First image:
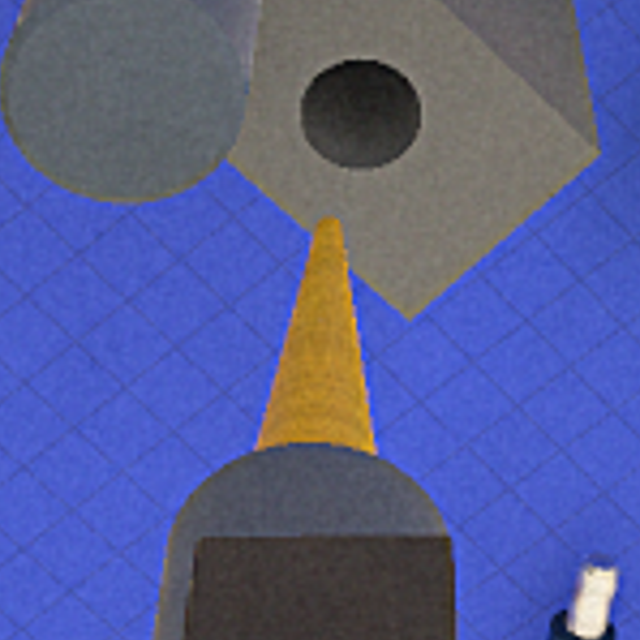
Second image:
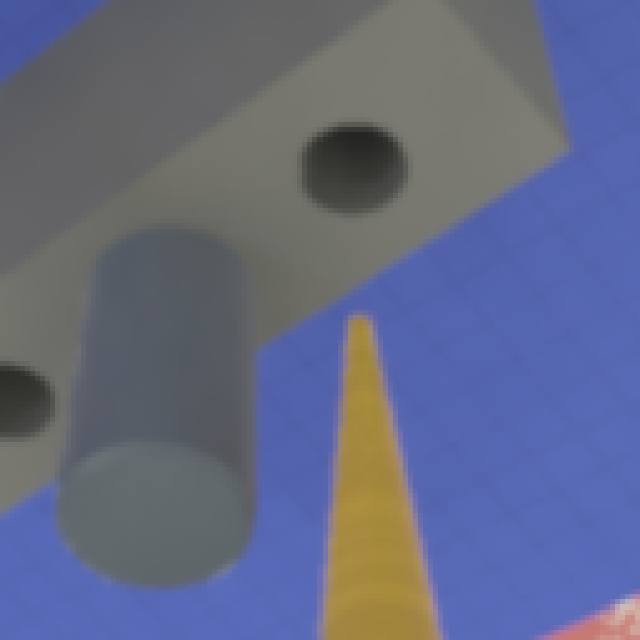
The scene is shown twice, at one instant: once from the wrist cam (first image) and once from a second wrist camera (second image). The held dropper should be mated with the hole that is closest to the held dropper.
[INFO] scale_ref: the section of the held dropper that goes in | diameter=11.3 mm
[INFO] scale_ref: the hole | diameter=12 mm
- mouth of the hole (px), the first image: (360, 114)
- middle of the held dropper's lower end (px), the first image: (328, 227)
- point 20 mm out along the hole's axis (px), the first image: (357, 208)
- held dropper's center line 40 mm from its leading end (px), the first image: (314, 481)
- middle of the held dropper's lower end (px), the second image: (359, 323)
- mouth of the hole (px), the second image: (353, 170)
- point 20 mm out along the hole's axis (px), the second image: (360, 281)
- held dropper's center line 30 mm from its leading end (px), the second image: (374, 544)
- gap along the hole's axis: 24 mm
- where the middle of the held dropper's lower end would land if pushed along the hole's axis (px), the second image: (350, 189)
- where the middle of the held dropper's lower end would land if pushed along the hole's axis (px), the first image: (335, 115)
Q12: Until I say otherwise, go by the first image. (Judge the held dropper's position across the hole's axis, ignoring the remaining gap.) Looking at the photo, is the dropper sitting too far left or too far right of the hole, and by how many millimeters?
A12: Too far left, 3 mm
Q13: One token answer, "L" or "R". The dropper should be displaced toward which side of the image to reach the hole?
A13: R
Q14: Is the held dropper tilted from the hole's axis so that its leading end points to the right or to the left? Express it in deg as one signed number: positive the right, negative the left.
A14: 0.0
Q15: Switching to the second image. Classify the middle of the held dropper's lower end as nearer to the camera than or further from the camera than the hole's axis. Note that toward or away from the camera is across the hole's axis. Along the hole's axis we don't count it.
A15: further
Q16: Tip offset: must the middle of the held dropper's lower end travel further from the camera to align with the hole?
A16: no
